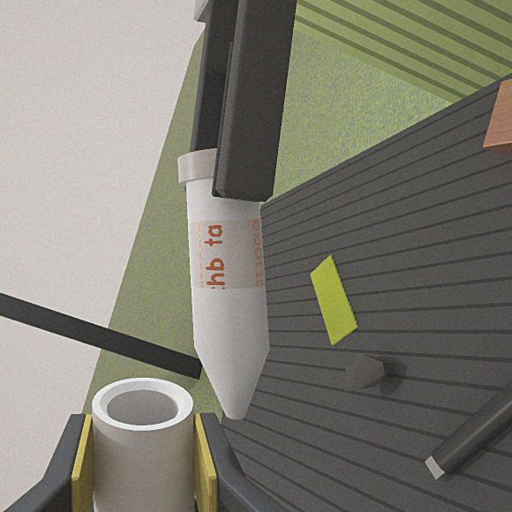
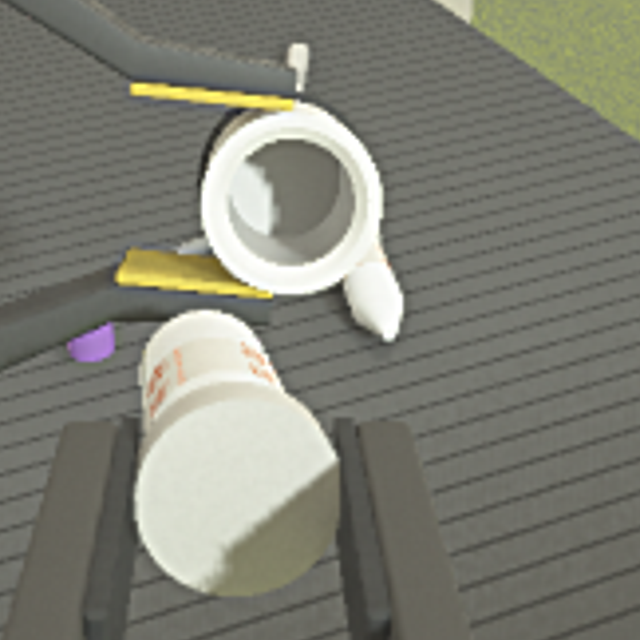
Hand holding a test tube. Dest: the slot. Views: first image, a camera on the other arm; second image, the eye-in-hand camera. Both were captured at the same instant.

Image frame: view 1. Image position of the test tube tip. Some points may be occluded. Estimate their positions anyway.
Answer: [235, 415]

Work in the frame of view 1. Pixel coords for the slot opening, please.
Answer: [142, 400]

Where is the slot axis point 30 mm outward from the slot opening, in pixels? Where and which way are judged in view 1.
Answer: [140, 295]

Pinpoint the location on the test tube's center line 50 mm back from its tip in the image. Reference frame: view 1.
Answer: [223, 216]

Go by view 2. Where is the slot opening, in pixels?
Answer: [291, 205]

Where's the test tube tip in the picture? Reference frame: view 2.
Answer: [195, 344]

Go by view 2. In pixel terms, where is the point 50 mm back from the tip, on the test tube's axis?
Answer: [225, 449]

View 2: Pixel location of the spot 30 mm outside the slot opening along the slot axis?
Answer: [301, 238]

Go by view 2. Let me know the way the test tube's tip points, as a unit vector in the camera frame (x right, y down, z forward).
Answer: [-0.11, -0.26, 0.96]

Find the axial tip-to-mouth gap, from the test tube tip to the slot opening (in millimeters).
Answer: 2.8 mm

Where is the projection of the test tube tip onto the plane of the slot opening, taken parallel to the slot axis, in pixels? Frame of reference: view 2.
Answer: [196, 339]

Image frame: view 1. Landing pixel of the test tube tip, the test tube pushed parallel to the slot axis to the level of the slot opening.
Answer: [235, 426]

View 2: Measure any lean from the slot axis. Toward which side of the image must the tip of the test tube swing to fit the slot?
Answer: Right

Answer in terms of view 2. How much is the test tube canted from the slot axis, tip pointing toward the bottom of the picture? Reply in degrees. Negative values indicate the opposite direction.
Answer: 0.6

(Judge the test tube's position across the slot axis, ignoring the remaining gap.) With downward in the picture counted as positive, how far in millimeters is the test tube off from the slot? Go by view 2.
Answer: +21.9 mm
